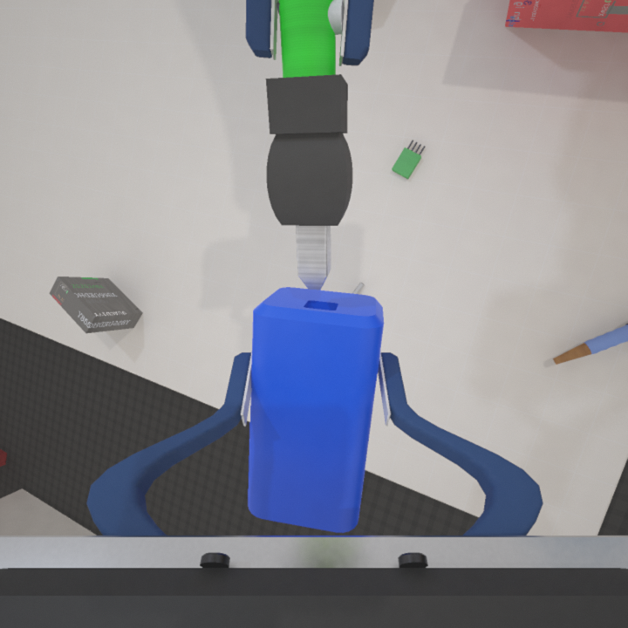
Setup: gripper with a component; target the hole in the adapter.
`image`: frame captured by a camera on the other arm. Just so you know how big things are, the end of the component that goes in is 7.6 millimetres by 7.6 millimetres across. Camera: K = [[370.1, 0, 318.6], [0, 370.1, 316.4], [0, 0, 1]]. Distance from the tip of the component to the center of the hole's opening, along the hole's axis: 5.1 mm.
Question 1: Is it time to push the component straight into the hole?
Not yet. Tilt the component's tail end 5° right and 9° away from the camera, pivoting on its tip. Move the component 2.0 mm right and 1.4 mm away from the camera. Then push it straight in.

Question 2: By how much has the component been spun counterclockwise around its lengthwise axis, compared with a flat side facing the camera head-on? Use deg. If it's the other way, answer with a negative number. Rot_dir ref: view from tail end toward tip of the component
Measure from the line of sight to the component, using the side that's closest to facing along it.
-11
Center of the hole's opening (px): (321, 305)
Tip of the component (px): (315, 287)
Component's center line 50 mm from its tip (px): (308, 61)
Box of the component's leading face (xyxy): [308, 285, 322, 289]
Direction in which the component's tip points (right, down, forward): [0.02, 0.91, 0.42]
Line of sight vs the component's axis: 70°
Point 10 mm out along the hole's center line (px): (324, 268)
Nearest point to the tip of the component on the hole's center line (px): (322, 286)
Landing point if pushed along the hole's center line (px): (314, 306)
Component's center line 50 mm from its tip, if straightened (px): (331, 71)
